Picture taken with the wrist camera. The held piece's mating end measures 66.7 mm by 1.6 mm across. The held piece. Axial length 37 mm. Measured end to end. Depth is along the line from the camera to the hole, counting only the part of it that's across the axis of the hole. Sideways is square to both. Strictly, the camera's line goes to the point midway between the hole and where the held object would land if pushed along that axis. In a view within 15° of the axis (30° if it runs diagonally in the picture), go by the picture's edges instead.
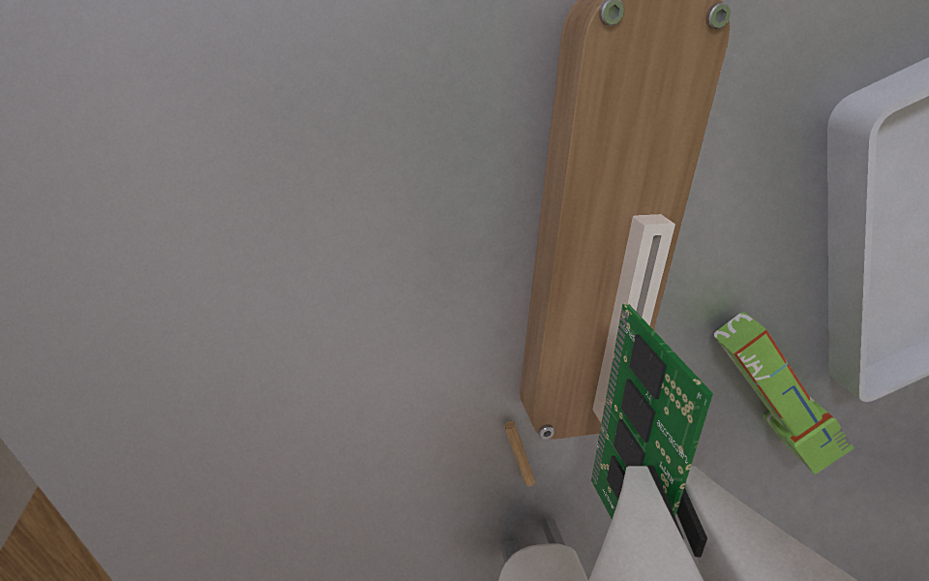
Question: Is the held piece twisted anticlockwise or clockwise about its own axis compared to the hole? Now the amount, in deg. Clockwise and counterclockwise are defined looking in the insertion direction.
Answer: 2° anticlockwise
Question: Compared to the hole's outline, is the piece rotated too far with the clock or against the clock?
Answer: against
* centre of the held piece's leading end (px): (607, 400)
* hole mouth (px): (634, 334)
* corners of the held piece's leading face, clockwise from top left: (621, 307), (627, 306), (595, 476), (591, 477)
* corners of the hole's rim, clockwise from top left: (653, 236), (661, 236), (618, 413), (612, 414)
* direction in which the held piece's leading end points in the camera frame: [-0.21, -0.49, 0.85]
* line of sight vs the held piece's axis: 49°
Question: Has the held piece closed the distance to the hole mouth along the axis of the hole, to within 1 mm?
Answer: no
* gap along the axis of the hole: 17 mm
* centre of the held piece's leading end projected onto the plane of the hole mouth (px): (583, 365)
